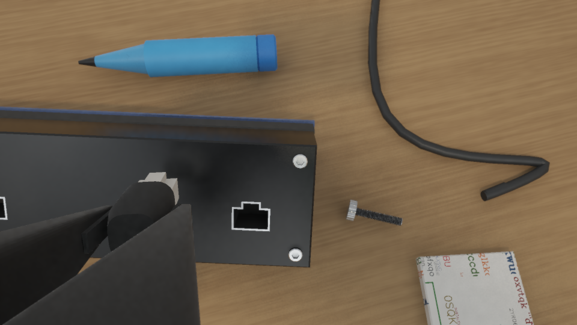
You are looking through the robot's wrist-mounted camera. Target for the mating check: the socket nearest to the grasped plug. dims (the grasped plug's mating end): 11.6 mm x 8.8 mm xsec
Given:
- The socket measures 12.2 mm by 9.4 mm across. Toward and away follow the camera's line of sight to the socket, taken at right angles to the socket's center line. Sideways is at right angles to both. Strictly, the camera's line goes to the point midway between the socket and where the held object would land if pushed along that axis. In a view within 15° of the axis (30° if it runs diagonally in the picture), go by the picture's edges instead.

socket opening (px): (250, 219)
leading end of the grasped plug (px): (159, 188)
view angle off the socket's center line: 22 degrees
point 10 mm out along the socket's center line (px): (247, 230)
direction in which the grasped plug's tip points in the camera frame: [-0.12, -0.25, 0.96]
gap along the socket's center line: 11 mm
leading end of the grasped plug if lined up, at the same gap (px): (247, 231)
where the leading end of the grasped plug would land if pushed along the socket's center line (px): (169, 179)

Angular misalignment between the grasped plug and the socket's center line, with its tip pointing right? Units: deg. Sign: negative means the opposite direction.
-7

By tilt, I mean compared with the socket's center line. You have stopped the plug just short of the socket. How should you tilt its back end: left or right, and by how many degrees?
Left, 7°
